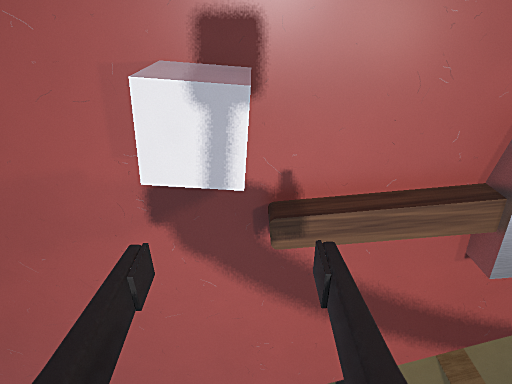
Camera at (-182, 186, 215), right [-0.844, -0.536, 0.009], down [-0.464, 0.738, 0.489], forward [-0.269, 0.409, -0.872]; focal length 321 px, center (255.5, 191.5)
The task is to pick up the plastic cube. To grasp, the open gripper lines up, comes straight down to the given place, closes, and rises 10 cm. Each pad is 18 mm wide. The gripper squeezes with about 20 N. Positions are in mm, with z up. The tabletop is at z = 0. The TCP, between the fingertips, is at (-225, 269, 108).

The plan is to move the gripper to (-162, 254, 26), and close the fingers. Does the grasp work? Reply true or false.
false

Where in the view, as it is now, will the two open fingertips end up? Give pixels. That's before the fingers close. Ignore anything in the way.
(101, 103) and (221, 101)

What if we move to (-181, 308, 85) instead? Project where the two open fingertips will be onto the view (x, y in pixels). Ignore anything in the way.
(54, 243) and (192, 241)

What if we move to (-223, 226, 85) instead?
(203, 158) and (363, 156)

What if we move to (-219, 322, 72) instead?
(122, 273) and (241, 271)
